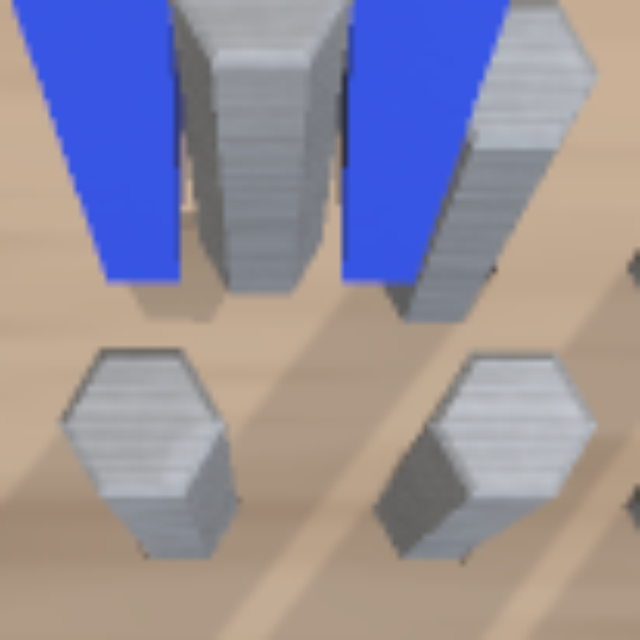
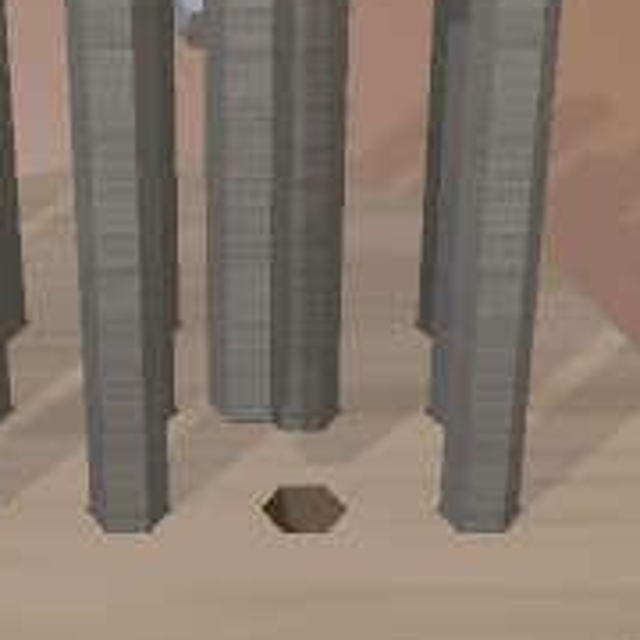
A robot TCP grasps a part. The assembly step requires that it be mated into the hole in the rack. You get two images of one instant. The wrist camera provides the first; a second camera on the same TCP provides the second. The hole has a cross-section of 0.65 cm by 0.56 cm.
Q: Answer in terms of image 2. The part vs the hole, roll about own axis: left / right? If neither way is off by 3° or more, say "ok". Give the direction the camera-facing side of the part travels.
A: ok

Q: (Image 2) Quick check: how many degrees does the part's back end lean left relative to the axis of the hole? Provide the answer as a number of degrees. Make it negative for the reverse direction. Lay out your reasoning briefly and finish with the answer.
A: Tip at (248, 403)
20 mm back along its center line: (248, 163)
If it were straight, that would be at (248, 163)
The difference has a component of 0.0 px right
At about 14.88 px/mm, that's 0.0 / 14.88 = 0.0 mm
Its back end leans asin(0.0 / 20) = 0° that way
So: 0
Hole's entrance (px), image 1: (179, 266)
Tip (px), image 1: (260, 243)
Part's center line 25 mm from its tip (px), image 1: (260, 168)
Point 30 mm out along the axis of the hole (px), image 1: (163, 183)
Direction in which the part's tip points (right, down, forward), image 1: [0.00, -0.04, 1.00]
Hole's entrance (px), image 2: (304, 508)
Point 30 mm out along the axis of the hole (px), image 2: (310, 159)
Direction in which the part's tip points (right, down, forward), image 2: [0.00, 0.86, 0.50]
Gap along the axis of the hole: 9.7 mm
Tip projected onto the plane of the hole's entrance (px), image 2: (248, 508)
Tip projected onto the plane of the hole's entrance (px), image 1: (260, 266)
